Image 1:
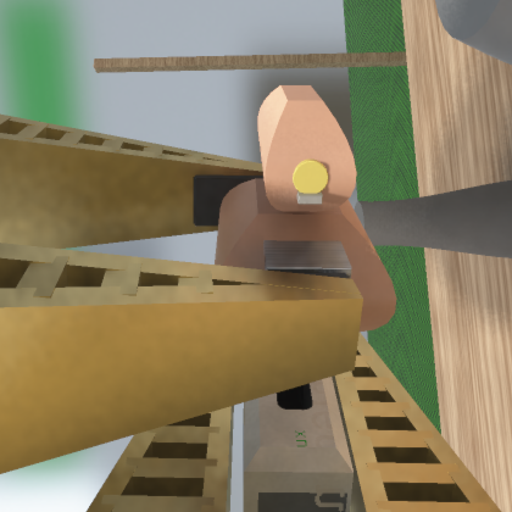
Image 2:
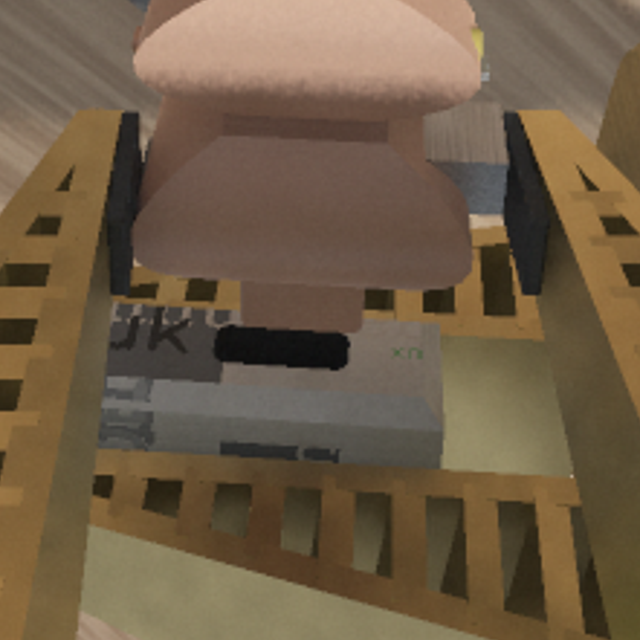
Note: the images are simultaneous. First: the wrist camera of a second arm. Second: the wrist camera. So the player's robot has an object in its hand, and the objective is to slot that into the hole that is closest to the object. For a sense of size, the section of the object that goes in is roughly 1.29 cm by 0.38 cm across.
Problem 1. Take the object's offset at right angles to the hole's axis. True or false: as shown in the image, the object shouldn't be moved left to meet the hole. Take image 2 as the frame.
False
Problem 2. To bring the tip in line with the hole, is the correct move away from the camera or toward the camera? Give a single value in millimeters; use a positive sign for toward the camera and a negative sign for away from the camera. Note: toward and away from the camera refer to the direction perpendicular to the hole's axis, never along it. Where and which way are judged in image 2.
-1.2
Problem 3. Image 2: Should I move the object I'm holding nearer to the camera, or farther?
I should move it farther.
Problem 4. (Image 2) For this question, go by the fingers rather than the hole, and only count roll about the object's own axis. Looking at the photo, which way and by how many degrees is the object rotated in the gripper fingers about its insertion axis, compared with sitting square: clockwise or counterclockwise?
clockwise, 4.8°
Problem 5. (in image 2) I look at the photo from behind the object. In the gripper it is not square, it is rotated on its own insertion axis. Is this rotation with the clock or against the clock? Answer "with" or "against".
with
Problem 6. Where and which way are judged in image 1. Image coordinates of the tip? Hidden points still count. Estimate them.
(287, 358)
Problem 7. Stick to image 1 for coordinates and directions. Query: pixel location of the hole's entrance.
(292, 379)
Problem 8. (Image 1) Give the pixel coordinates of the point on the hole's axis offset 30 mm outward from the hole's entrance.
(300, 209)
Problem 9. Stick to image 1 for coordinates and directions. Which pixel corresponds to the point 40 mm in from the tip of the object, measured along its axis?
(299, 104)
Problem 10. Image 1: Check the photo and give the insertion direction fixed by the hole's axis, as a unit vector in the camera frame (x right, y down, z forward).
[-0.01, 0.93, 0.36]
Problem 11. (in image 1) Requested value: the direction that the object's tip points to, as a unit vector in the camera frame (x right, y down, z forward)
[-0.01, 0.93, 0.36]
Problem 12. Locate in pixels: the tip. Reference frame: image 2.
(301, 317)
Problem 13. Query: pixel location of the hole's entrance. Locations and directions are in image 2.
(281, 347)
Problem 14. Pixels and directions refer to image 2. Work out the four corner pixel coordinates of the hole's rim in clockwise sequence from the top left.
(217, 323), (350, 332), (348, 371), (211, 362)
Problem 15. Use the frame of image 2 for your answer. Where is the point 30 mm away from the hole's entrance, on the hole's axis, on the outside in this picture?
(285, 121)
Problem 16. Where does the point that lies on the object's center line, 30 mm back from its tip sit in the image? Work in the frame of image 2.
(307, 81)
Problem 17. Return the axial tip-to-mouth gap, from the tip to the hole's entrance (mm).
5.6 mm
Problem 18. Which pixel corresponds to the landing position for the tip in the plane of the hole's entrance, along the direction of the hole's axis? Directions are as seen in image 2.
(300, 356)
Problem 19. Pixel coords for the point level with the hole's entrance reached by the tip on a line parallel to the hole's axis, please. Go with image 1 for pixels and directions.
(286, 388)
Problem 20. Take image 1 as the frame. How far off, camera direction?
2.2 mm too close to the camera.
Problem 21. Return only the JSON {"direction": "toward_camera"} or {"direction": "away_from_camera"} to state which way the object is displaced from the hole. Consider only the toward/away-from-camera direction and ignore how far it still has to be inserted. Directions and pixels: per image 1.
{"direction": "toward_camera"}
